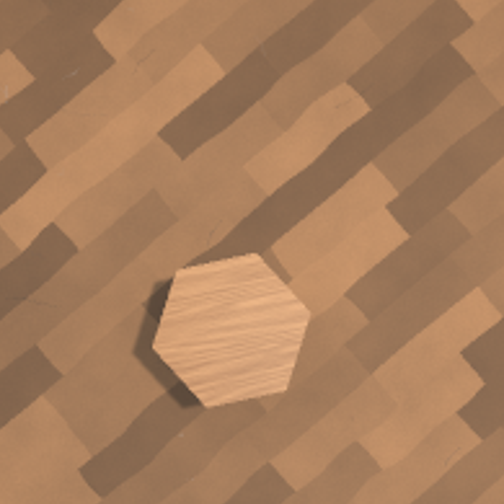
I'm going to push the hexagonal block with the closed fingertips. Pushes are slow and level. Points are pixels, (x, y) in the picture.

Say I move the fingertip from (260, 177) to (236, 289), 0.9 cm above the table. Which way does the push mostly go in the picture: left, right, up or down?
down

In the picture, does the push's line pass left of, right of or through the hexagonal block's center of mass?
Through it

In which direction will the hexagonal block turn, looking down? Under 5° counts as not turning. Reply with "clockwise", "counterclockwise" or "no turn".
no turn
